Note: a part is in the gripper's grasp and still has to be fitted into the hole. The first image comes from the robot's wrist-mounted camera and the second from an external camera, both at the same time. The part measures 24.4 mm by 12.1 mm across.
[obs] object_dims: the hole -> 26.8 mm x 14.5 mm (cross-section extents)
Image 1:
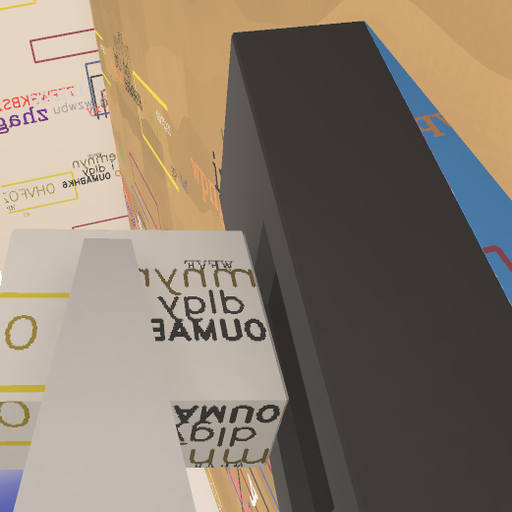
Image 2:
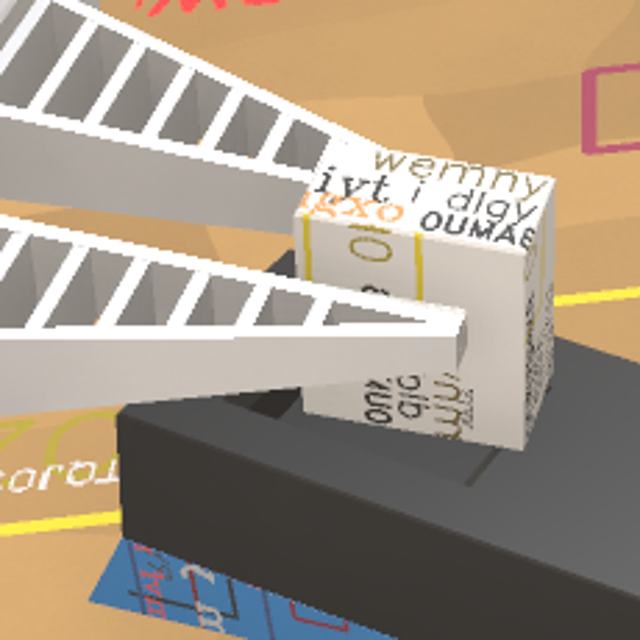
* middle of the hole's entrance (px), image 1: (281, 380)
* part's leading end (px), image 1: (255, 338)
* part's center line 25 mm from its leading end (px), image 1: (37, 338)
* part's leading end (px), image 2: (429, 393)
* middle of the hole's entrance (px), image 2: (389, 393)
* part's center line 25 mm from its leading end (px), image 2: (426, 223)
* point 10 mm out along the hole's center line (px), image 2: (389, 321)
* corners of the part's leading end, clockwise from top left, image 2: (339, 336), (552, 373), (523, 453), (303, 414)
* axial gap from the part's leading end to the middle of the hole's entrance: 1.9 mm
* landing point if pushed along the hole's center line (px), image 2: (429, 407)
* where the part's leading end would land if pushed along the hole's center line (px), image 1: (272, 337)

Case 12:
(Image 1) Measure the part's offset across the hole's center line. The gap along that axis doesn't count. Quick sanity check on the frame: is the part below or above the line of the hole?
Above

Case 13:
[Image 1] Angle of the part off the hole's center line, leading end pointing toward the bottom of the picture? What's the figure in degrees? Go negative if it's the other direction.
4

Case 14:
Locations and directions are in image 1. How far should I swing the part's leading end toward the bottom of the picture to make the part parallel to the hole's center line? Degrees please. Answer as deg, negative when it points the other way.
-4

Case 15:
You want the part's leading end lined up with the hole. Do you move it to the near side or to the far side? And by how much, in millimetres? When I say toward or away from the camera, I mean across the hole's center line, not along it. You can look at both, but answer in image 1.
near side, 2.0 mm

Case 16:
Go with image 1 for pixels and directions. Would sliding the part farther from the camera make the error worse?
Yes

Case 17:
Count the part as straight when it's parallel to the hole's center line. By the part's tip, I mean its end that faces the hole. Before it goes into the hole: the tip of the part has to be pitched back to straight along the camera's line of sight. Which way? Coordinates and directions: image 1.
Toward the lens

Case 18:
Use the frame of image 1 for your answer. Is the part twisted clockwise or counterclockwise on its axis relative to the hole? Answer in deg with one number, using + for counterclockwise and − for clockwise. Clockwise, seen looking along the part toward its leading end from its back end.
13

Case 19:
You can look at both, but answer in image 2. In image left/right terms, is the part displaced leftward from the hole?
No

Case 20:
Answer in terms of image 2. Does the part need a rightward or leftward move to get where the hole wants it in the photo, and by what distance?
Leftward, 4.4 mm
